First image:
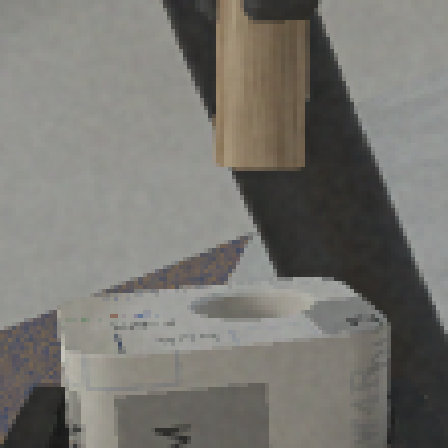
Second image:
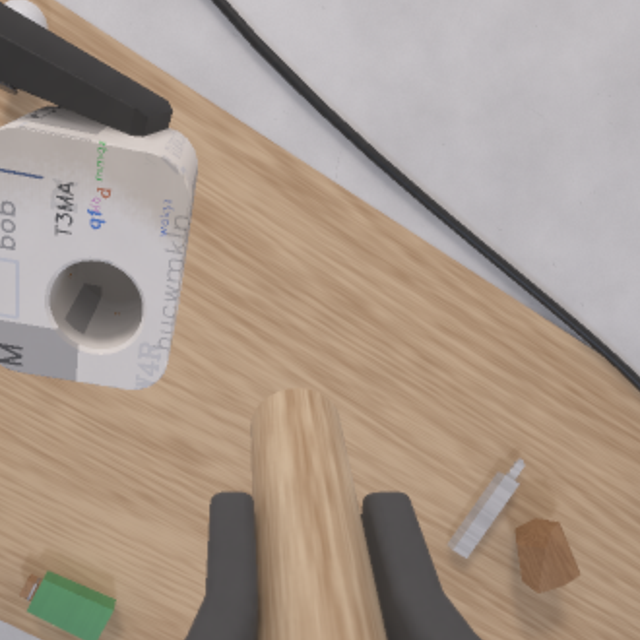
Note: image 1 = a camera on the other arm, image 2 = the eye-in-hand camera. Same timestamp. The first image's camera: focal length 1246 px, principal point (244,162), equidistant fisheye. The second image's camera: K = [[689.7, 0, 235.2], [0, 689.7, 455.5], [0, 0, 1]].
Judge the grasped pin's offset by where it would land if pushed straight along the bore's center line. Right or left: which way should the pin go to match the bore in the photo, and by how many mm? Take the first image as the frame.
Left, 1.8 mm

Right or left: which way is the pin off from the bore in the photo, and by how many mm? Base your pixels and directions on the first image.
Right, 1.8 mm

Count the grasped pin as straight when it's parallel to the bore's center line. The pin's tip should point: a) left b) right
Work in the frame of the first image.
b

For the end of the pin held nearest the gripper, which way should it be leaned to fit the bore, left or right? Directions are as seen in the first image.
left

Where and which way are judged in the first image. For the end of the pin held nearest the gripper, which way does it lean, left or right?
right

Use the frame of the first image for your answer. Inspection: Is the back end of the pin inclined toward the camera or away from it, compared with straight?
The back end is inclined 2° away from the camera.

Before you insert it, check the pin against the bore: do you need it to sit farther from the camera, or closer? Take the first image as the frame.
Closer
